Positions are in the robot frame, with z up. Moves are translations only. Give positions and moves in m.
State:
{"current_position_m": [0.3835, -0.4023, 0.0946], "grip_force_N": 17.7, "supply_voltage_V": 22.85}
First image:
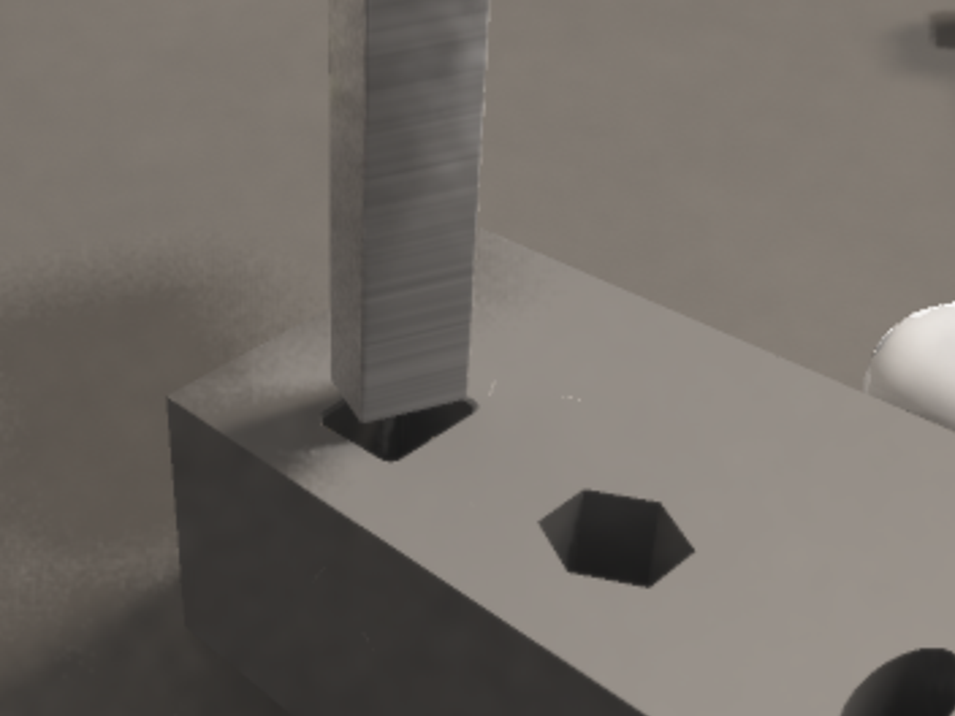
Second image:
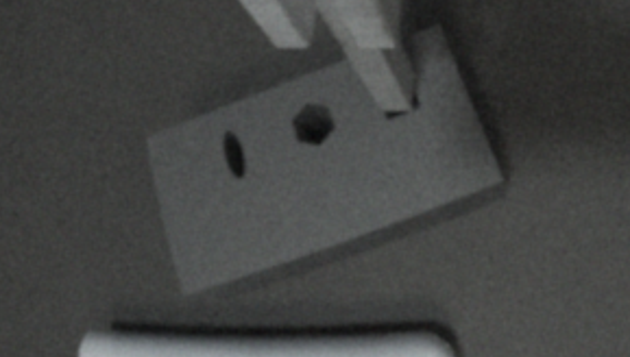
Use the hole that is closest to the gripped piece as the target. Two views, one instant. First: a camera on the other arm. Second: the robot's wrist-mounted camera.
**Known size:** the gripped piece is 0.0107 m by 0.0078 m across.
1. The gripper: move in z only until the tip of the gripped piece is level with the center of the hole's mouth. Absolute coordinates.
[0.3835, -0.4023, 0.0925]
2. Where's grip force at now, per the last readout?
17.7 N
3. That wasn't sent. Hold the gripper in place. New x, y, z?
[0.3835, -0.4023, 0.0946]
